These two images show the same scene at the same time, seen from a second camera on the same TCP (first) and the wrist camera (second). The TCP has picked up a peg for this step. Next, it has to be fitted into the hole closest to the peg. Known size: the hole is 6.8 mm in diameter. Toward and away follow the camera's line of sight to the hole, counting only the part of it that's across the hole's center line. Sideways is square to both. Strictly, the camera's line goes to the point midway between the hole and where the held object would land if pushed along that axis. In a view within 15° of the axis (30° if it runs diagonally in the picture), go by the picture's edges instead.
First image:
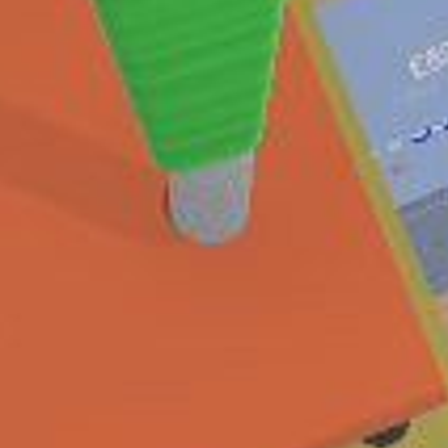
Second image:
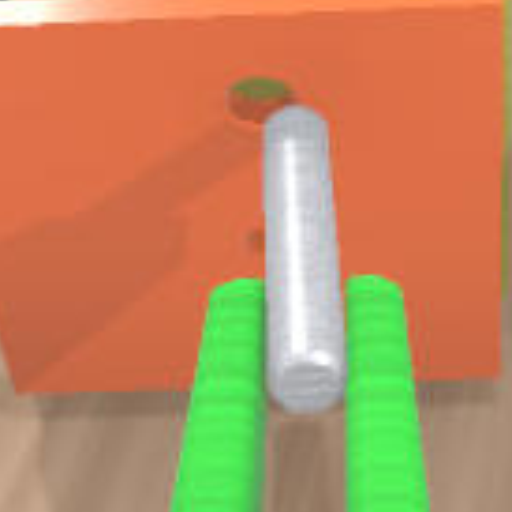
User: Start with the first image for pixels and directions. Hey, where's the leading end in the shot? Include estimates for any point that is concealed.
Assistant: [209, 210]
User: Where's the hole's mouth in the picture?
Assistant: [201, 198]
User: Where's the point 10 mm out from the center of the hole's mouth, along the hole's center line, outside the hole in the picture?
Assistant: [168, 134]
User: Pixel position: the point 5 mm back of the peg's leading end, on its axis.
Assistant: [210, 177]
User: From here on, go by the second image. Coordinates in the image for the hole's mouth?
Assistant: [259, 103]
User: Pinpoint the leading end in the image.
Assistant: [294, 129]
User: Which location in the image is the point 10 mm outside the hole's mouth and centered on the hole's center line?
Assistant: [256, 190]
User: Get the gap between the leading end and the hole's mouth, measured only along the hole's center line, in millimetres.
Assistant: 3.6 mm
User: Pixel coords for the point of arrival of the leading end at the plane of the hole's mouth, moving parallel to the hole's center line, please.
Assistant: [295, 98]
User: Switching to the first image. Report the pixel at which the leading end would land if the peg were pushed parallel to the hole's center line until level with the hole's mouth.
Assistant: [219, 232]
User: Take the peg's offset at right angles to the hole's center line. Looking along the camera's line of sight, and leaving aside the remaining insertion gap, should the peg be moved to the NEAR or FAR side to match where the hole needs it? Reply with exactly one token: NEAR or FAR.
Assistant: FAR
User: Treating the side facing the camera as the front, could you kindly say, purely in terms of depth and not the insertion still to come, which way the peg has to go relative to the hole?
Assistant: Toward the back
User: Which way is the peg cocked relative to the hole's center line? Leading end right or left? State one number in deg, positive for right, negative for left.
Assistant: -14
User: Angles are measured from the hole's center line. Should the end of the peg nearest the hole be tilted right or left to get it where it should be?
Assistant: right
